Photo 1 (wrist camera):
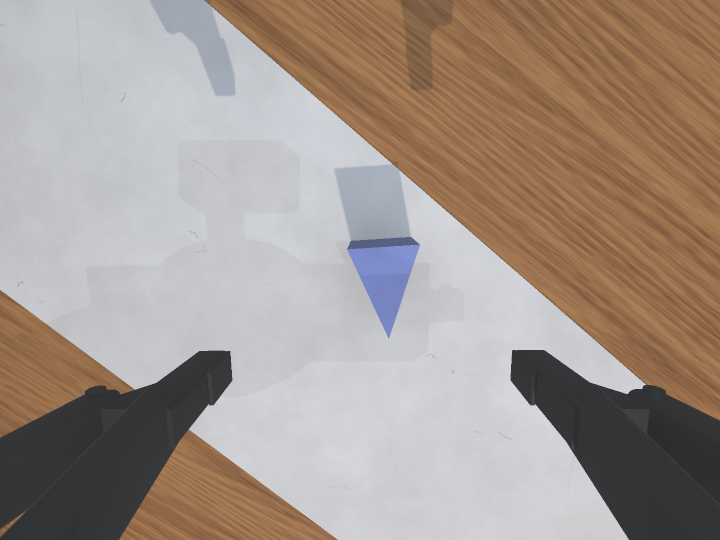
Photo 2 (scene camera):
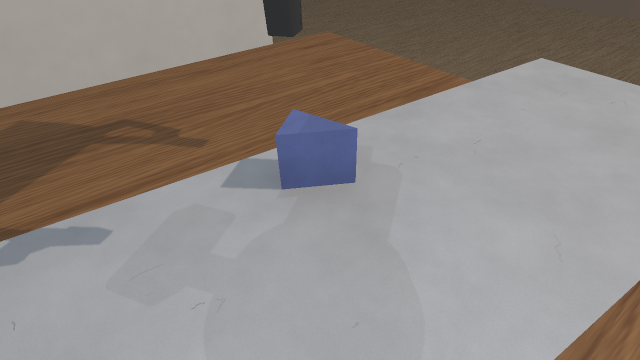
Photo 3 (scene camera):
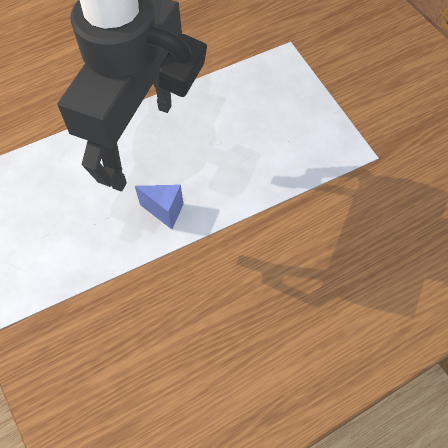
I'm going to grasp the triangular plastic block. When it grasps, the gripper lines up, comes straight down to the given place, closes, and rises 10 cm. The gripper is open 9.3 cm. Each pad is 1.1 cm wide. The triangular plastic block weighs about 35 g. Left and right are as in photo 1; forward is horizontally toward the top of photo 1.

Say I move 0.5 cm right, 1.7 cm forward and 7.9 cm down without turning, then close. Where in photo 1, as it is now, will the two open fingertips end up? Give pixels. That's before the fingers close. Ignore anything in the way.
(289, 272) and (468, 271)

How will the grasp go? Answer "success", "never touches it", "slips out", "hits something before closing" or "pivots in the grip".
success

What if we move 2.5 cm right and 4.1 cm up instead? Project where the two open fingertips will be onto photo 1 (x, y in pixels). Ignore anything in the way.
(280, 439) and (688, 440)

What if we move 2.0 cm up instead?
(207, 394) and (536, 394)

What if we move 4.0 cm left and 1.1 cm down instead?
(132, 352) and (388, 352)

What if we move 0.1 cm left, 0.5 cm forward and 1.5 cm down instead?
(242, 335) and (494, 334)

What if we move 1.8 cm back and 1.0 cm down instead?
(244, 400) and (497, 400)

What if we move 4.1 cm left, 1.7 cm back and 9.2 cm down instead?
(218, 326) and (379, 325)

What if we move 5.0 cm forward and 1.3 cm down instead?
(236, 214) and (506, 211)

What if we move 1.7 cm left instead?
(183, 365) and (460, 364)
